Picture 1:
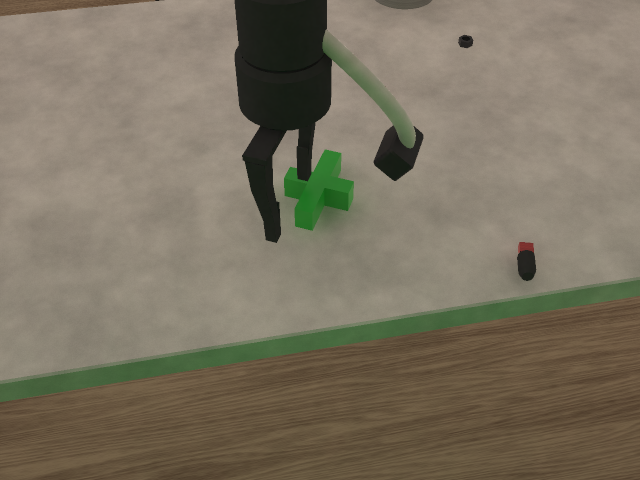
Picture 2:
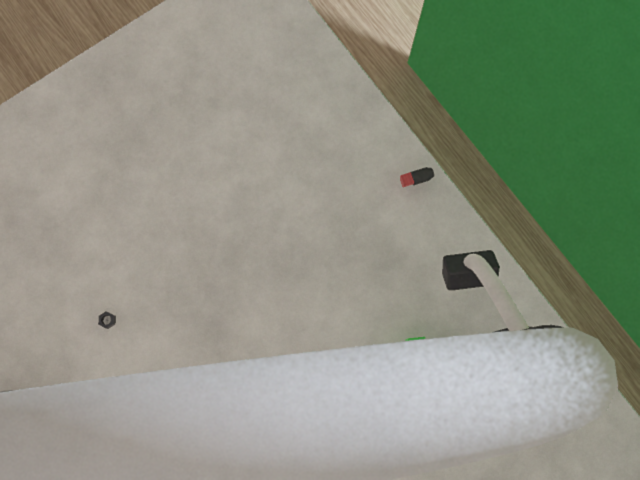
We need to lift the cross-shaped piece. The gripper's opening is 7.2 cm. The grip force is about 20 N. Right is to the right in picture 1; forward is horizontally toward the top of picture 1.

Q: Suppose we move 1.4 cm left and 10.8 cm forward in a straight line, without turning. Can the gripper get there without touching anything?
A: Yes.
